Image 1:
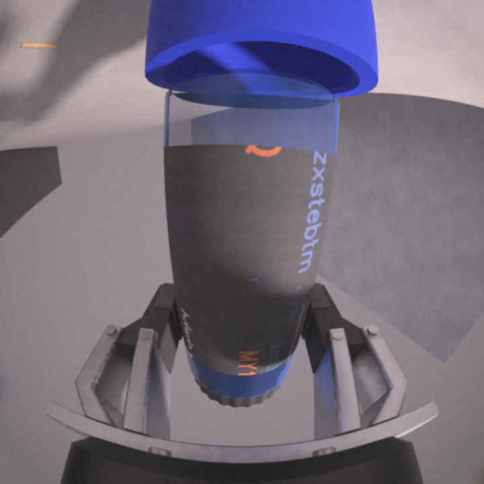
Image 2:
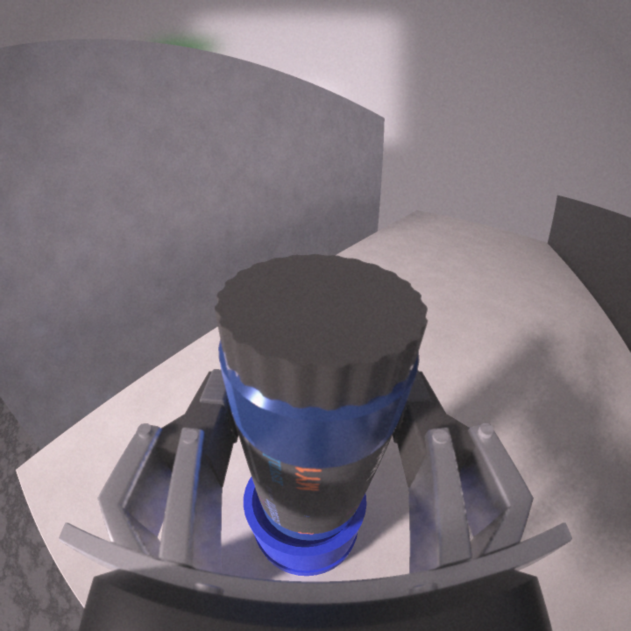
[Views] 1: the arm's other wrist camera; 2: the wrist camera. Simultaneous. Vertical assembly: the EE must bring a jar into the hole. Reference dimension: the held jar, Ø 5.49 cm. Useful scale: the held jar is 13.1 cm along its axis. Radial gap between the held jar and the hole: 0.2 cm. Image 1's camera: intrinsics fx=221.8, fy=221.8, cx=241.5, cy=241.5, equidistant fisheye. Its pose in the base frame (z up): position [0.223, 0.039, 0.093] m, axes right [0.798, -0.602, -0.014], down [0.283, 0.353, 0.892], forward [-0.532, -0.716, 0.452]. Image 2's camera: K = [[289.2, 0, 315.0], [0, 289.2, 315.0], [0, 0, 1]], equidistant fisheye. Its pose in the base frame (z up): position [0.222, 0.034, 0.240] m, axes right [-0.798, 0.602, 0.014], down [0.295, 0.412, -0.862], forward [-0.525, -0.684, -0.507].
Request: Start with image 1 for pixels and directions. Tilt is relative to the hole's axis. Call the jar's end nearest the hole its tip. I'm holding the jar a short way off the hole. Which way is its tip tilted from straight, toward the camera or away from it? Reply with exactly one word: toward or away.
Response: away
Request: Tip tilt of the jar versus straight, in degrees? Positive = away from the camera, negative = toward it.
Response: +3.1°
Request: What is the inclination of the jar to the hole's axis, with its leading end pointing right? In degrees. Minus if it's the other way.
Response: 1.2
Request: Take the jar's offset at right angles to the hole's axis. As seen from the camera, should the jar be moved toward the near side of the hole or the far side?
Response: far
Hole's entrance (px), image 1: [261, 78]
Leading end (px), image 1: [252, 94]
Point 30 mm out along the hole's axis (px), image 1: [259, 163]
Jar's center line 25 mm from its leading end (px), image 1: [249, 168]
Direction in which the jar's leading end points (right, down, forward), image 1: [0.04, -0.91, -0.40]
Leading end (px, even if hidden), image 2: [309, 496]
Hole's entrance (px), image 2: [304, 498]
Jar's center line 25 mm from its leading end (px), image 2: [310, 480]
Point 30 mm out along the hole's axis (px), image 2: [303, 476]
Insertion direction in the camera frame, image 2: [-0.01, 0.86, 0.51]
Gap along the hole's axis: 6.5 mm
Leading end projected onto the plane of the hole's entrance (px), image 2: [309, 501]
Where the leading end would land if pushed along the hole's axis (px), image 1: [252, 76]
